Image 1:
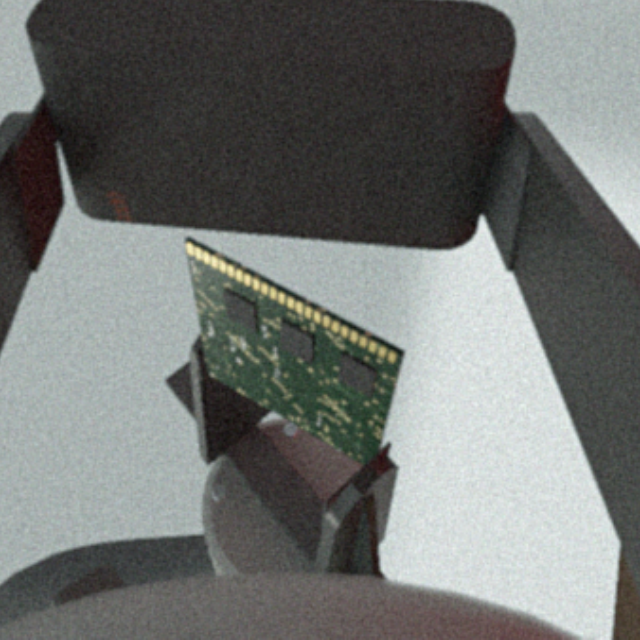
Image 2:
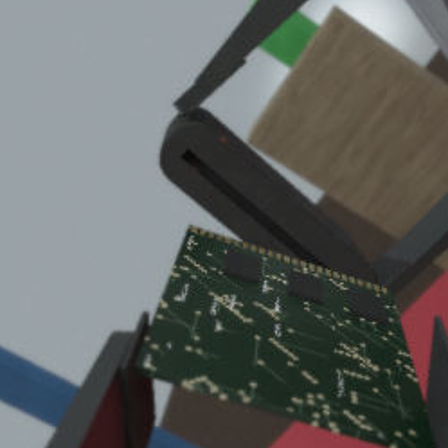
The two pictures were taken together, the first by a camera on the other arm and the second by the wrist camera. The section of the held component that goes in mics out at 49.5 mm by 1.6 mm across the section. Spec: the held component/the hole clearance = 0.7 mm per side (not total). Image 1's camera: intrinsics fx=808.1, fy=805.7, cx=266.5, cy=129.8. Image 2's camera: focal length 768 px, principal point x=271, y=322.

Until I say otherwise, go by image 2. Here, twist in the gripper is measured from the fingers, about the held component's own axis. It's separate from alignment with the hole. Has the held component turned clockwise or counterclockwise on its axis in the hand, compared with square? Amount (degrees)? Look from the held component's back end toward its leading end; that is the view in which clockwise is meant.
18° clockwise
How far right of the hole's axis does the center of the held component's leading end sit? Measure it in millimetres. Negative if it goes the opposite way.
3.6
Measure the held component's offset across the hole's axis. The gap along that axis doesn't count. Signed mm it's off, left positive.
-3.6 mm
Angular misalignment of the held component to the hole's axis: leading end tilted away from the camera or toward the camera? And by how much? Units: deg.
2° toward
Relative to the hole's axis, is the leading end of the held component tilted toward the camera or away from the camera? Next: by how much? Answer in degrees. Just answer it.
2° toward
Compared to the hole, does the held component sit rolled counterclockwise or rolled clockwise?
Counterclockwise
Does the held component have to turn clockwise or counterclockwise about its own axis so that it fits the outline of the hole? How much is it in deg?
23° clockwise
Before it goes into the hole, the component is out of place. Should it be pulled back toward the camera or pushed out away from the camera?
Pulled back
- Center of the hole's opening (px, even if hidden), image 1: x=250, y=196
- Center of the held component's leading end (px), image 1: x=289, y=292
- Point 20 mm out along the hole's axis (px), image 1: x=255, y=267
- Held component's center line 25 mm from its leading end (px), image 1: x=289, y=348
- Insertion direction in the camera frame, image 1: [-0.04, -0.74, -0.67]
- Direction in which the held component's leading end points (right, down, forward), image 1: [-0.02, -0.64, -0.76]
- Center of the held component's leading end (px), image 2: x=290, y=260
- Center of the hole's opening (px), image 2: x=260, y=217
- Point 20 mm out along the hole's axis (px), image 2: x=266, y=237
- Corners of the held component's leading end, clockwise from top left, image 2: x=191, y=224, x=389, y=288, x=386, y=294, x=189, y=231
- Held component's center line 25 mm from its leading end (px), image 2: x=290, y=304
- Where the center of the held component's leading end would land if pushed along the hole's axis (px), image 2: x=279, y=231
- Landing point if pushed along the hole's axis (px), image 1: x=286, y=201
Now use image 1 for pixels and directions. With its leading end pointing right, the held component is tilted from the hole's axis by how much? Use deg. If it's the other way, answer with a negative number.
1
